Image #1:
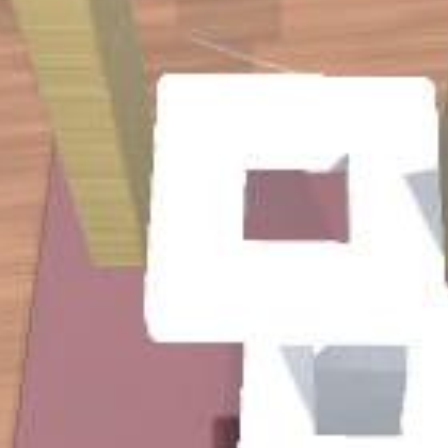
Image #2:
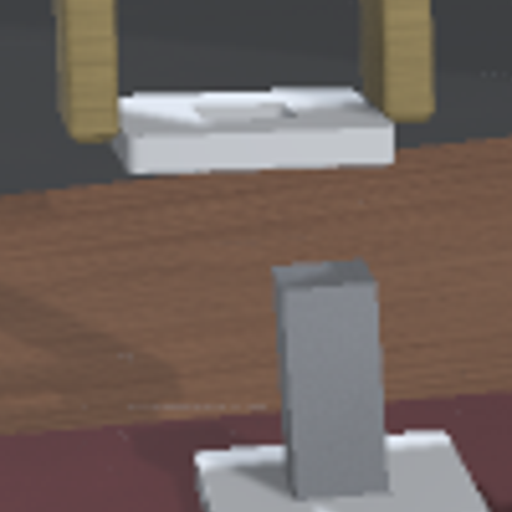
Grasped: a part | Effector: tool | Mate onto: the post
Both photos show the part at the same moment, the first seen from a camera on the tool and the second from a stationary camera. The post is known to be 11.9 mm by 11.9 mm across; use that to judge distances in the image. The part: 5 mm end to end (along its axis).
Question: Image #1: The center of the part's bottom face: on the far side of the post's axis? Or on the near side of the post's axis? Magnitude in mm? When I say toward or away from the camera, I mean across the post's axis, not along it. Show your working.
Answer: Image #1: leading end at (295, 214), post at (361, 325)
Image #2: leading end at (244, 148), post at (323, 274)
Let g be the gap along the axis, d the offset away from image #1's camera, and s the offset to the right in image #1
s ≈ -8.0 mm
In image #1 it looks 12.9 mm out along the axis: 0.36 g + 0.93 d + 0.06 s = 12.9
In image #2 it looks 16.8 mm out along the axis: 0.97 g + 0.26 d + 0.04 s = 16.8
Solving: g = 15.4 mm, d = 8.4 mm
Answer: far side, 8.4 mm
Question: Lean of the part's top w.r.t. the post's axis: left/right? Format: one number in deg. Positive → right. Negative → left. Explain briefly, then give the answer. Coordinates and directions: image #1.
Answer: Leading end at (295, 214)
10 mm back along its center line: (297, 172)
If it were straight, that would be at (293, 176)
The difference has a component of 4.5 px right
At about 8.77 px/mm, that's 4.5 / 8.77 = 0.5 mm
Its top leans asin(0.5 / 10) = 3° that way, so its leading end points left
Answer: 3
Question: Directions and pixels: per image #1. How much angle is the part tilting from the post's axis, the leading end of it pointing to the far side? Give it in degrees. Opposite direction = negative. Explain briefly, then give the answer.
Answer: Leading end at (295, 214)
10 mm back along its center line: (297, 172)
If it were straight, that would be at (293, 176)
The difference has a component of 3.9 px to the far side
At about 7.77 px/mm, that's 3.9 / 7.77 = 0.5 mm
Its top leans asin(0.5 / 10) = 3° that way, so its leading end points to the near side
Answer: -3
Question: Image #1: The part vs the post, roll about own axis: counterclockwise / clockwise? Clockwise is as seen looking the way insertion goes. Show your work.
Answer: Across its leading end, its midline runs from (154, 212) to (436, 216)
Matched to the post, that would run from (154, 208) to (436, 221)
So it's rolled about 2° counterclockwise
Answer: counterclockwise
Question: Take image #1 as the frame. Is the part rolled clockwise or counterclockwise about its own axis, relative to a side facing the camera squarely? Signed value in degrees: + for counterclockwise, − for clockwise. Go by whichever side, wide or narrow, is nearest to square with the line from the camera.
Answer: 2
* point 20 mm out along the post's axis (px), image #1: (364, 261)
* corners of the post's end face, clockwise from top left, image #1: (316, 281), (408, 283), (408, 371), (313, 368)
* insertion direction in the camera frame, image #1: [0.01, 0.45, 0.89]
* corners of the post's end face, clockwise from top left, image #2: (272, 266), (363, 259), (376, 282), (282, 290)
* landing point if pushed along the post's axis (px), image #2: (252, 264)
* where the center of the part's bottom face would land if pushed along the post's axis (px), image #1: (298, 266)
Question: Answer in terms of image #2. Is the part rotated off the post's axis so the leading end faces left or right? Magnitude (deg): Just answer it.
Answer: left, 3 degrees
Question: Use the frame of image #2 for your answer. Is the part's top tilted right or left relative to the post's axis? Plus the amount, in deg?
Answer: right, 3 degrees
